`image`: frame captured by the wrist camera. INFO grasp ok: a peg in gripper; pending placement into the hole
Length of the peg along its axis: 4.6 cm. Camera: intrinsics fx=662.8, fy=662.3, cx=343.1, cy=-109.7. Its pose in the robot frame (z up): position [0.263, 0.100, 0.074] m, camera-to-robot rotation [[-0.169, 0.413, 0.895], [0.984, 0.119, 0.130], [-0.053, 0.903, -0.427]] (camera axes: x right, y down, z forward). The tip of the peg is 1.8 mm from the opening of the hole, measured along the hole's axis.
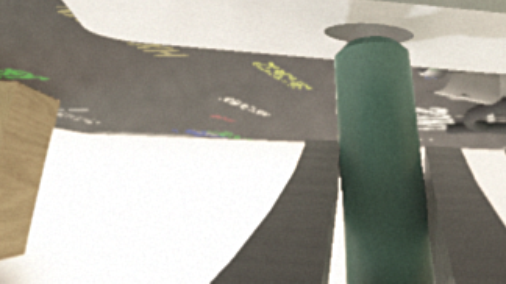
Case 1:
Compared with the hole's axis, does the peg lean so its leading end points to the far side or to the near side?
Far side

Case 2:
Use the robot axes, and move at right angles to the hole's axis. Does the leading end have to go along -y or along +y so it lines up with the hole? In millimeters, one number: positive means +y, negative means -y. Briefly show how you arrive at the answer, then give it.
Move right ≈ -0.5 mm, along [-0.20, 0.98, 0.00]
Move to the far side ≈ -2.2 mm, along [0.98, 0.20, 0.00]
y: -0.5 × 0.98 + -2.2 × 0.2 = -0.9 mm
Answer: -0.9

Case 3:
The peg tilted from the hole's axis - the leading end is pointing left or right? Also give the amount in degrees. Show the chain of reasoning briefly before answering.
Leading end at [371, 46]
30 mm back along its center line: [385, 223]
If it were straight, that would be at [364, 225]
The difference has a component of 20.7 px right
At about 6.06 px/mm, that's 20.7 / 6.06 = 3.4 mm
Its rear end leans asin(3.4 / 30) = 7° that way, so its leading end points left
Answer: Left, 7 degrees

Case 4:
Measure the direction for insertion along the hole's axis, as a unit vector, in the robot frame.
[0.00, 0.00, -1.00]

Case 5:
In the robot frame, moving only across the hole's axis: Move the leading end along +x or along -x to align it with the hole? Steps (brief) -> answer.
Move right ≈ -0.5 mm, along [-0.20, 0.98, 0.00]
Move to the far side ≈ -2.2 mm, along [0.98, 0.20, 0.00]
x: -0.5 × -0.2 + -2.2 × 0.98 = -2.1 mm
Answer: -x

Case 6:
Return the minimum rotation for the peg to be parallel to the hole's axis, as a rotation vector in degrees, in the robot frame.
[5, 10, 0]

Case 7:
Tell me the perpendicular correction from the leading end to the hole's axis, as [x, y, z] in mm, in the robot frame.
[-2.1, -0.9, 0.0]

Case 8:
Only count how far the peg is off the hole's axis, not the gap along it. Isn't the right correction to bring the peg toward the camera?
Yes
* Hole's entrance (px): [368, 34]
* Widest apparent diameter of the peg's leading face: 54 px
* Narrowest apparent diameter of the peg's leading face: 20 px
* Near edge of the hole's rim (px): [369, 23]
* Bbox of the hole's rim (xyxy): [323, 22, 413, 44]
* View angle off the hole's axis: 77 degrees
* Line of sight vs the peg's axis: 69 degrees
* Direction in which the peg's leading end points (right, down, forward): [-0.06, -0.83, 0.56]
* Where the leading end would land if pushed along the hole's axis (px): [371, 37]
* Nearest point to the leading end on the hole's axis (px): [368, 43]
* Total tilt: 11 degrees
